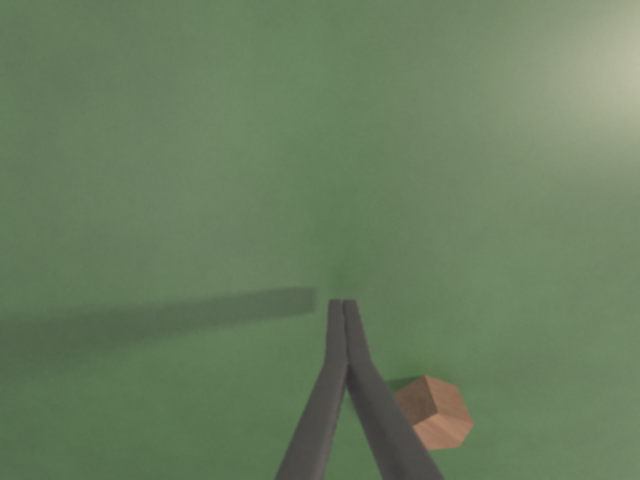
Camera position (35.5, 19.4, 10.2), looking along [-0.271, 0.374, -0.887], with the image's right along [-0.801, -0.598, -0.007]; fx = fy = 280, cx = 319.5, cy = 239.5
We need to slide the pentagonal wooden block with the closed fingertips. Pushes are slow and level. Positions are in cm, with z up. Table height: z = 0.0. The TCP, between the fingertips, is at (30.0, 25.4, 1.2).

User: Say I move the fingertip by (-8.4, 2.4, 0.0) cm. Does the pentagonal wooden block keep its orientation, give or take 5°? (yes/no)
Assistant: no

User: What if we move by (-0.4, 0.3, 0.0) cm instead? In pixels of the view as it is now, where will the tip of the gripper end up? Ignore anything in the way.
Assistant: (344, 322)
